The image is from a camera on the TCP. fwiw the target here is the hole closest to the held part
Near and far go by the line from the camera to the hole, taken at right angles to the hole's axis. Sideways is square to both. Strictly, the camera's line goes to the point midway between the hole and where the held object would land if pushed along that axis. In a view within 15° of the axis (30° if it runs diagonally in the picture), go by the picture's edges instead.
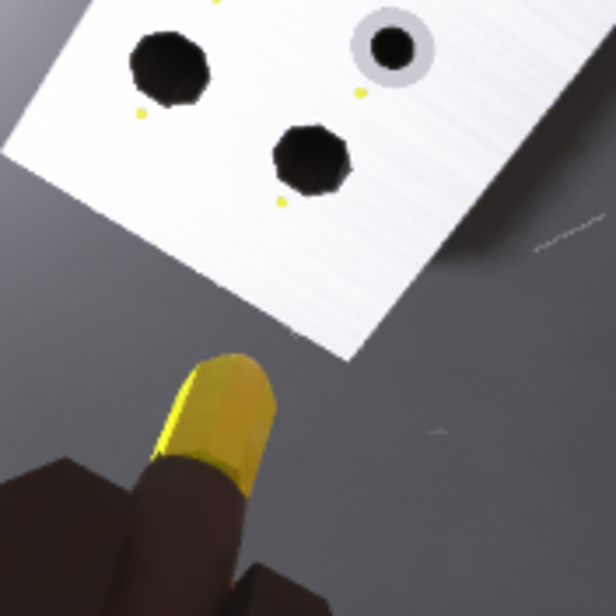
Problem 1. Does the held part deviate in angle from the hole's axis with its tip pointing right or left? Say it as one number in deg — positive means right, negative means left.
0
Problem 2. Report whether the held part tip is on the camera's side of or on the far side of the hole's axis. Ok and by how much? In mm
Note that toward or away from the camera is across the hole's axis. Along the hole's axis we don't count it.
Far side, 0.1 mm
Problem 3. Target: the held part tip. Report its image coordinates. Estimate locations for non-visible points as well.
(238, 371)
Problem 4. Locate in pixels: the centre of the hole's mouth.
(311, 160)
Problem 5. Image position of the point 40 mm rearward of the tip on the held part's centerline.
(158, 595)
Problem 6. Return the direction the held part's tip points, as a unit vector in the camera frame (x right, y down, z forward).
[0.00, -0.48, 0.87]
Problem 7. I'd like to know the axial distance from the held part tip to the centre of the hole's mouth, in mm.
61.3 mm
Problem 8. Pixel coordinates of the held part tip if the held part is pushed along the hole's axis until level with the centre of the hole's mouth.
(313, 162)
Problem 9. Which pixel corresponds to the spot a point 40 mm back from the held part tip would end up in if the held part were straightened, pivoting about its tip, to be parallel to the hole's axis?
(158, 594)
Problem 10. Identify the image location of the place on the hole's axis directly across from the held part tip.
(236, 370)
